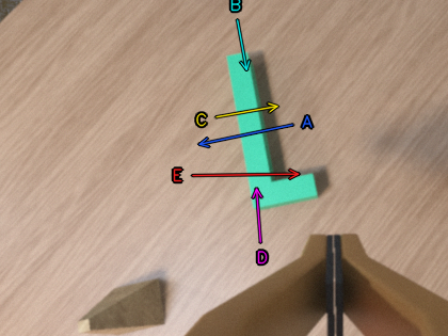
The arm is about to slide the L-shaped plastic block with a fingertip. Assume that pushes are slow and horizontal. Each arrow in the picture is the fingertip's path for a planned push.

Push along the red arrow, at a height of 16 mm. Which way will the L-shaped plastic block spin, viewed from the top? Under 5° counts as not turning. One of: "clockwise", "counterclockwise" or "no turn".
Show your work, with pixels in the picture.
The push goes from [192, 175] to [298, 174].
In the picture, it goes mostly right.
The center of mass is at [261, 143].
The push's line passes below the center of mass.
Pushing right, below the center of mass, turns it counterclockwise.
Answer: counterclockwise
